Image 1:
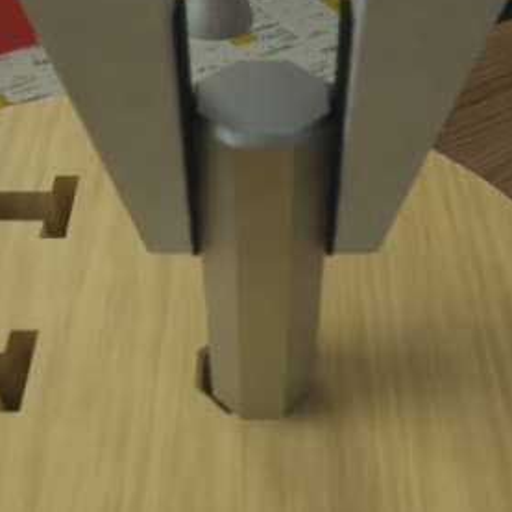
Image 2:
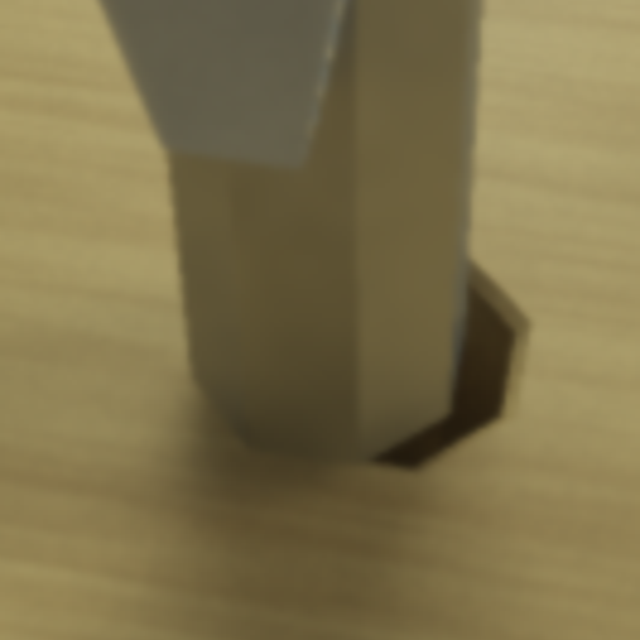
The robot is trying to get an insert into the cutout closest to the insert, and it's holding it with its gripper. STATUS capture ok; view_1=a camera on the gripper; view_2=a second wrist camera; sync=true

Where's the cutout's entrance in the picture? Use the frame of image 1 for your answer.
(250, 369)
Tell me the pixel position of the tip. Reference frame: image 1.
(262, 381)
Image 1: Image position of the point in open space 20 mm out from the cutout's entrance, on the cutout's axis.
(249, 295)
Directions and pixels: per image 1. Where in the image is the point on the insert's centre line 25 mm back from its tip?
(262, 289)
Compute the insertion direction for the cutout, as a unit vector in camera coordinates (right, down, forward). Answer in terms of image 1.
[0.00, 0.63, 0.78]
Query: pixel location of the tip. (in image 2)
(328, 361)
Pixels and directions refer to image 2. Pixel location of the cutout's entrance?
(380, 345)
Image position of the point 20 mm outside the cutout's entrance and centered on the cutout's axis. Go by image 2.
(387, 153)
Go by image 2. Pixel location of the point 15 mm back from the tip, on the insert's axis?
(325, 220)
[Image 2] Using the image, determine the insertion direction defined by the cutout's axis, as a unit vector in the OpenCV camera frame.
[0.01, 0.64, 0.77]
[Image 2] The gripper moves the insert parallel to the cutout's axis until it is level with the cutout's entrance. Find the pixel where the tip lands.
(328, 364)
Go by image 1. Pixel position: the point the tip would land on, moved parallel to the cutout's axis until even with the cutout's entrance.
(262, 382)
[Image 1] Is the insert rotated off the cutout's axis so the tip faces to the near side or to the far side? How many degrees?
1 degree to the far side
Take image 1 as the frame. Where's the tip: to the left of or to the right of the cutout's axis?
Right
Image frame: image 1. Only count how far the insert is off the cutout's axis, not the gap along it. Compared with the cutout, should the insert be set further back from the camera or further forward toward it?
Further back
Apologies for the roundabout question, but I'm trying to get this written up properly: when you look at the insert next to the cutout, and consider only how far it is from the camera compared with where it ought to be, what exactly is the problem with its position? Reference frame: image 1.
It's too close to the camera
